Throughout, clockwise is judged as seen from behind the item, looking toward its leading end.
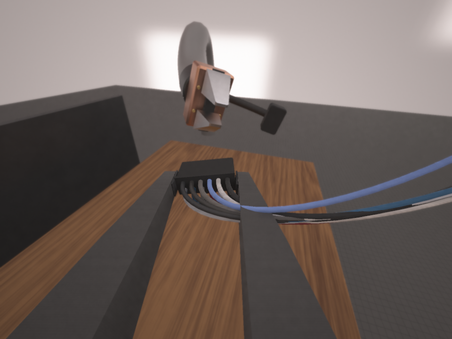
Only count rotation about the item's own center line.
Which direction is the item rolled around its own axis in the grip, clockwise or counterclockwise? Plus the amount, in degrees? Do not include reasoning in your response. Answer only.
counterclockwise, 7°
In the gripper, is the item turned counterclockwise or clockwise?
counterclockwise
